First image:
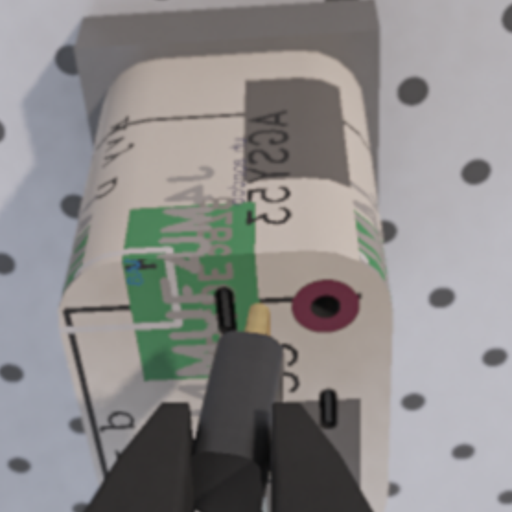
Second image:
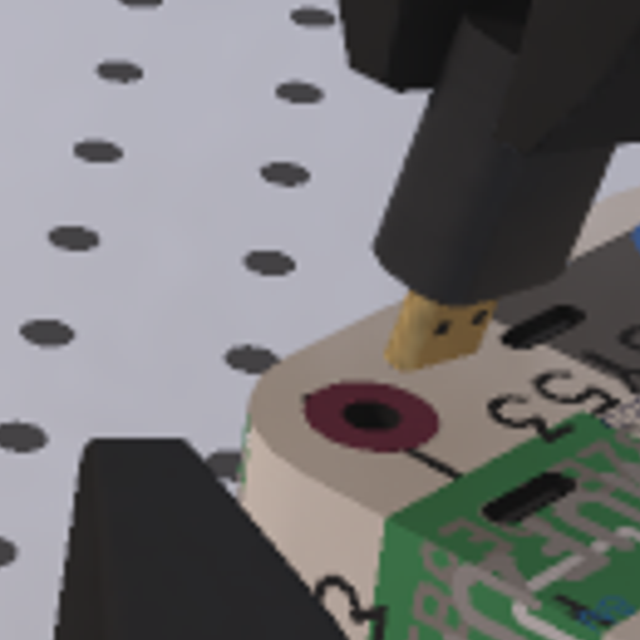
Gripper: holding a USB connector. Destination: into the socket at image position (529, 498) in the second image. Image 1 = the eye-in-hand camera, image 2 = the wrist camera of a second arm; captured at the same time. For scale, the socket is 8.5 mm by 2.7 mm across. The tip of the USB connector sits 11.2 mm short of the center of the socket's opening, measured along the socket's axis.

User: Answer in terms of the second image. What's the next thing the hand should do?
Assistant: Tilt the USB connector's tail end 12° left, pivoting on its tip. Turn it 4° counterclockwise, as seen from its tail end. Shift the USB connector 8 mm right and 3 mm farther from the camera. Then push it straight in.
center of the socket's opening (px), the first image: (225, 311)
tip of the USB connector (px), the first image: (260, 325)
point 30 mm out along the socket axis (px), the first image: (219, 475)
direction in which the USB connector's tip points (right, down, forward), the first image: [0.15, -0.77, 0.62]
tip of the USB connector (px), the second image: (430, 354)
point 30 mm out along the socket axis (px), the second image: (598, 93)
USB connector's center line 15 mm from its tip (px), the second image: (508, 158)
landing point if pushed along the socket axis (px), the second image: (408, 499)
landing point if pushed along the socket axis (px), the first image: (260, 271)
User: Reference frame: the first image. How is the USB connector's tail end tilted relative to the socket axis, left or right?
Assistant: left
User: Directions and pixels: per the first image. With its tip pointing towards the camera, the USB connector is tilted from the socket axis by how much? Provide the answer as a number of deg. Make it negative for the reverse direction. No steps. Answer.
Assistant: +8
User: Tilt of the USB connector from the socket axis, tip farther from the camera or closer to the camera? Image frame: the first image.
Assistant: closer
